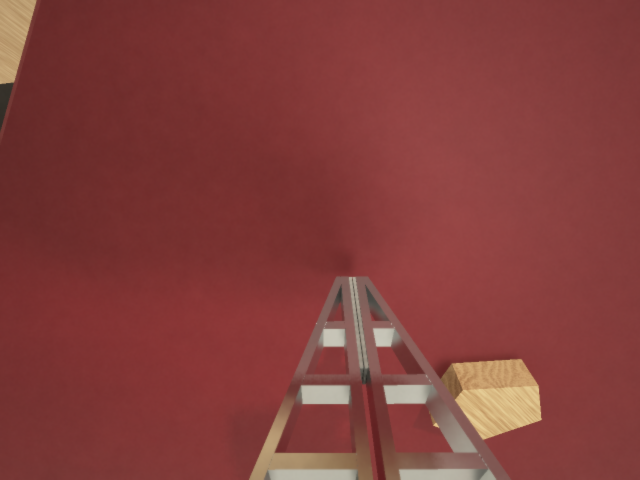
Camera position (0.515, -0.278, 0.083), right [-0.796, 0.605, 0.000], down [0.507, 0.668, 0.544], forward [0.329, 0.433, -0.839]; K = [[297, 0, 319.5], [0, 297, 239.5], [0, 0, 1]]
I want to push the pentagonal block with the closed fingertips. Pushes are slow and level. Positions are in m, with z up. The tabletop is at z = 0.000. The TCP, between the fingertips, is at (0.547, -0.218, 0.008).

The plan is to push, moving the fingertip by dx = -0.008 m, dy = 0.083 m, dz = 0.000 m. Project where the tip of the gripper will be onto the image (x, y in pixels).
(469, 389)

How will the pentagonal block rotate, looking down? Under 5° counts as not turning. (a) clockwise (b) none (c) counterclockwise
b

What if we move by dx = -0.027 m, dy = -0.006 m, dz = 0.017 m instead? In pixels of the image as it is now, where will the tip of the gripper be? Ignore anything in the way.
(433, 268)

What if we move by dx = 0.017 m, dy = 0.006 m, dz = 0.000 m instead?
(322, 317)
